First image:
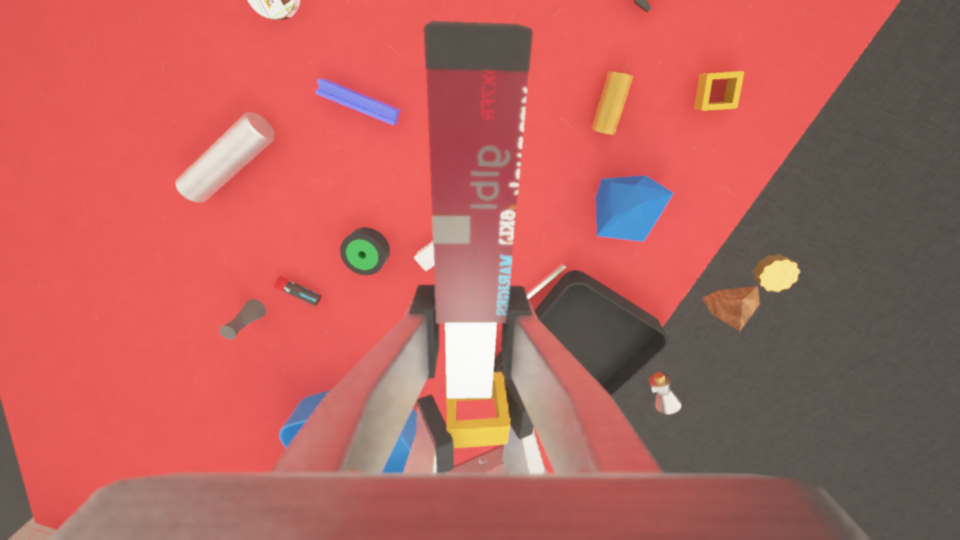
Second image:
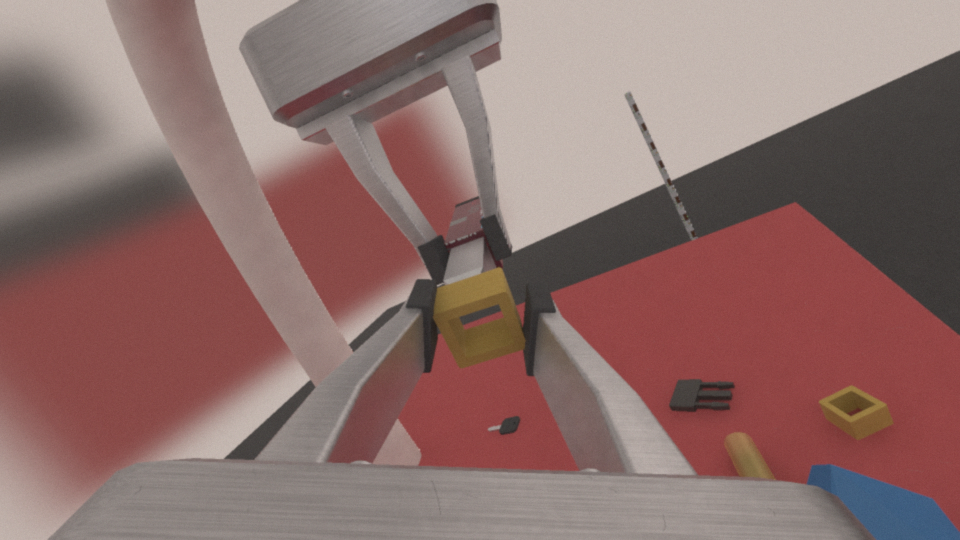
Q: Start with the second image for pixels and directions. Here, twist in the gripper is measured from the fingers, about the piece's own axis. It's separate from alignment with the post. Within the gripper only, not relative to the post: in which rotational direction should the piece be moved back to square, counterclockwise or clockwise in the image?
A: Clockwise
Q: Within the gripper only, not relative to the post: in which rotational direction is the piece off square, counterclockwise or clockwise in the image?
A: Counterclockwise
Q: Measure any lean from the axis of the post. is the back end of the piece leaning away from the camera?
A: yes
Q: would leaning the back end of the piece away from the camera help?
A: no
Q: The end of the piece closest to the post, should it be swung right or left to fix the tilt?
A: It should be swung right.
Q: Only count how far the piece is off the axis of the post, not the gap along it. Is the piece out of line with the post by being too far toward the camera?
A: Yes
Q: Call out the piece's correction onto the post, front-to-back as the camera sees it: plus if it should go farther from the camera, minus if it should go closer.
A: +0.9 mm
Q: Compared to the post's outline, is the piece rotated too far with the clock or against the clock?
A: with
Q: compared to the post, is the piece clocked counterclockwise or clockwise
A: clockwise
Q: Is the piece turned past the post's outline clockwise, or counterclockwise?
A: clockwise
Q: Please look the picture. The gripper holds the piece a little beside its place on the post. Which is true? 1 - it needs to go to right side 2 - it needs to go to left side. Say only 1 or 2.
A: 2
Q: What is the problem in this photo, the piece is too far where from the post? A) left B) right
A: B
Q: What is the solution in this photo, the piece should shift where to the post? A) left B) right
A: A
